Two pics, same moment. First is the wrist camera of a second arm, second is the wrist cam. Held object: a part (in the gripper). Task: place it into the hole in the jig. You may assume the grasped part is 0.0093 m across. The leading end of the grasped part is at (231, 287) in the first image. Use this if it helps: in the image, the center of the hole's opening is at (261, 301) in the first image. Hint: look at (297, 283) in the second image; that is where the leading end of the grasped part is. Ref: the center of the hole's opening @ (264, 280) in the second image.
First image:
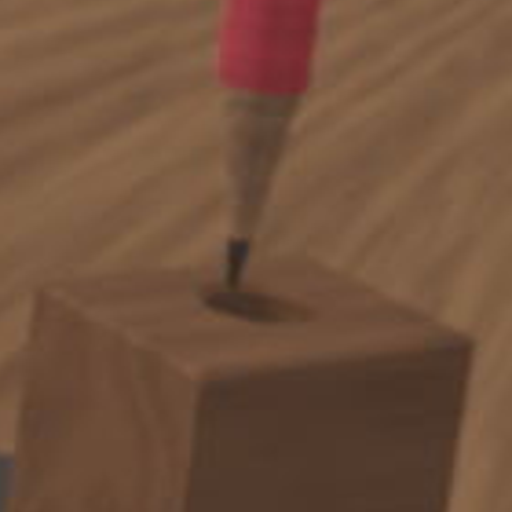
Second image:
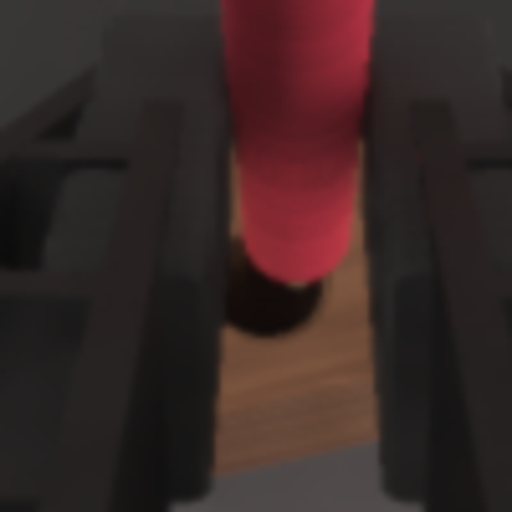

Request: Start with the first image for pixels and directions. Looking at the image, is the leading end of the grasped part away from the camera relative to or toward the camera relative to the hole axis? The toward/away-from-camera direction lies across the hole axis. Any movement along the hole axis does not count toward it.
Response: toward
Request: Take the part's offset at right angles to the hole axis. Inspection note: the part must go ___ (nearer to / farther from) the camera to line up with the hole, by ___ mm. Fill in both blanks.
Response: Farther from, 0.9 mm
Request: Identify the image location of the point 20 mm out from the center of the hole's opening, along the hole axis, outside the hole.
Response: (290, 104)
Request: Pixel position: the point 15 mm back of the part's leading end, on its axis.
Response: (253, 139)
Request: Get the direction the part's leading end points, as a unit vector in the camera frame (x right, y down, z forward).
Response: [-0.15, 0.98, 0.12]
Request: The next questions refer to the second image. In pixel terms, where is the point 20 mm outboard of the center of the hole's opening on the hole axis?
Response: (261, 230)
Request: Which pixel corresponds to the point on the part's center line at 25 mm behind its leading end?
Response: (297, 219)
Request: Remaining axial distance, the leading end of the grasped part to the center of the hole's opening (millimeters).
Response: 1.3 mm
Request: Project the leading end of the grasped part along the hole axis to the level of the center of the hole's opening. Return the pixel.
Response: (297, 286)
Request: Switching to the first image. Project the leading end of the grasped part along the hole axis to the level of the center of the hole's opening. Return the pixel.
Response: (230, 300)
